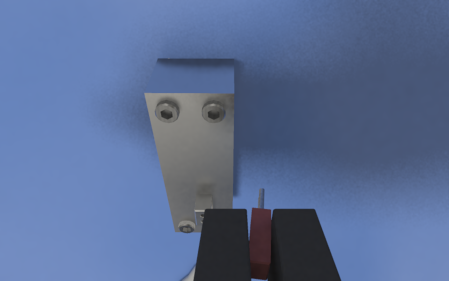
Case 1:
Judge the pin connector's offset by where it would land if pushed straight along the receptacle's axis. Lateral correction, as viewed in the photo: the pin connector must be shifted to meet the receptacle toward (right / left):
Left

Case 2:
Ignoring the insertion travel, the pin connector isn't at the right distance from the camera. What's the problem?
It's too close to the camera.

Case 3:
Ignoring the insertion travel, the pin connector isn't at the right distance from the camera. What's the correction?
Move it farther from the camera.

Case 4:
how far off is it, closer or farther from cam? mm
closer, 29 mm

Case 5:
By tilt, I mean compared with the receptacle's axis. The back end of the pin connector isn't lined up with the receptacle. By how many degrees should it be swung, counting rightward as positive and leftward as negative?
+6°

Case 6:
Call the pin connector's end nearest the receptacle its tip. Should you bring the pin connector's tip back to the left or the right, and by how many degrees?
The left, 6°

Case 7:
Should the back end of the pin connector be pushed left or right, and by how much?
Right, 6°
